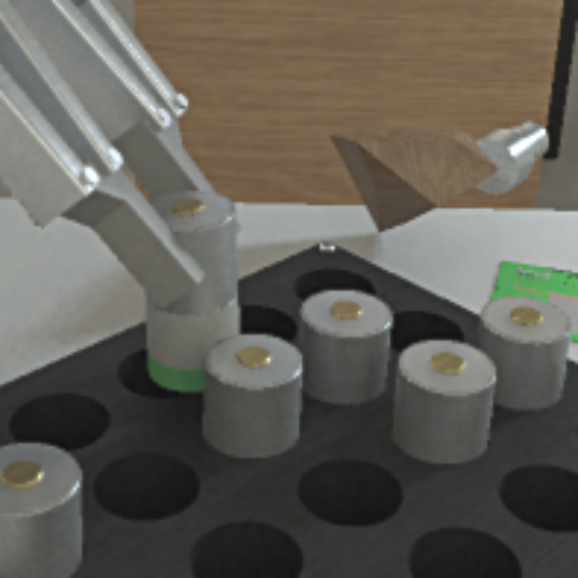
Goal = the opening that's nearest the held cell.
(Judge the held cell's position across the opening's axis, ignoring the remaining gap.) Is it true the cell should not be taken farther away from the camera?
No
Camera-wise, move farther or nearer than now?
Farther
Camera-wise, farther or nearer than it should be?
Nearer
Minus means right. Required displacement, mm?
9 mm
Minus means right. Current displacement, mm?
-9 mm
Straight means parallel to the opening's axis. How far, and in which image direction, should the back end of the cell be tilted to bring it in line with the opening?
3° to the right
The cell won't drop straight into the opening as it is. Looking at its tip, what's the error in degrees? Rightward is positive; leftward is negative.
+3°
